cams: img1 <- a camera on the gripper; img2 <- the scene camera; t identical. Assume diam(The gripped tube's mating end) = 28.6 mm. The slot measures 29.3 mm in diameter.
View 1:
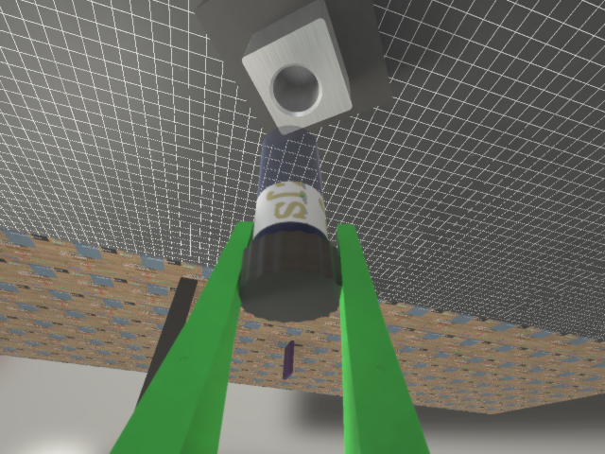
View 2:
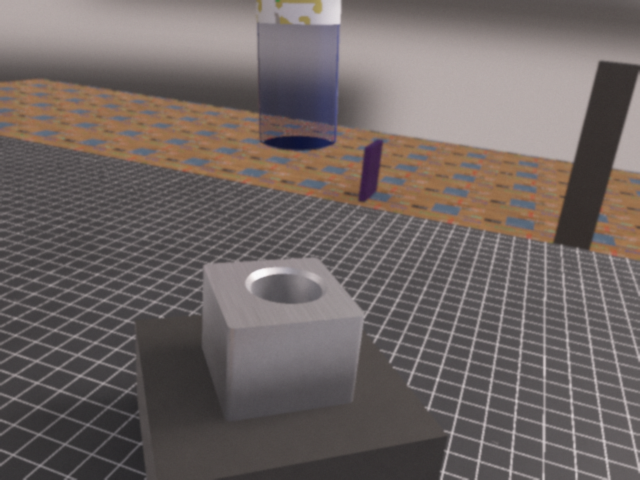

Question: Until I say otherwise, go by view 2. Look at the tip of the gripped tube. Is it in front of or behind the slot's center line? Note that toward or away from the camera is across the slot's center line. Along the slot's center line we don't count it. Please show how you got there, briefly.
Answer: View 2: tip at (298, 142), slot at (286, 284)
View 1: tip at (290, 149), slot at (295, 91)
Let g be the gap along the axis, d the offset away from view 2's camera, and s the offset to the right in view 2
s ≈ 0.1 mm
In view 2 it looks 52.8 mm out along the axis: 0.9 g + 0.44 d = 52.8
In view 1 it looks 27.1 mm out along the axis: 0.43 g + 0.88 d + 0.2 s = 27.1
Solving: g = 57.3 mm, d = 2.8 mm
=> Behind

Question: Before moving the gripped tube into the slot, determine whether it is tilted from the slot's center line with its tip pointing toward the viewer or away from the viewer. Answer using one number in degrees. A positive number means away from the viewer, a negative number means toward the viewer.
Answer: 0

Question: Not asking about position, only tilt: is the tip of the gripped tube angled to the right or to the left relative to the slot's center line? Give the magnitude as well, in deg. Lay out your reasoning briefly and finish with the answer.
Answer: Tip at (298, 142)
30 mm back along its center line: (298, 58)
If it were straight, that would be at (304, 59)
The difference has a component of 6.2 px to the left
At about 2.83 px/mm, that's 6.2 / 2.83 = 2.2 mm
Its back end leans asin(2.2 / 30) = 4° that way, so its tip points to the right
=> Right, 4°
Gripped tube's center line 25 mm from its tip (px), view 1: (290, 181)
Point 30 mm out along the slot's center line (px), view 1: (292, 116)
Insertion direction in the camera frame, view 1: [0.05, -0.77, 0.63]
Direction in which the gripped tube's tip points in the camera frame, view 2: [-0.02, 0.93, 0.37]
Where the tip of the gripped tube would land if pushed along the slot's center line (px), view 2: (287, 281)
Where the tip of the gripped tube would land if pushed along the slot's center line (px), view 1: (296, 96)
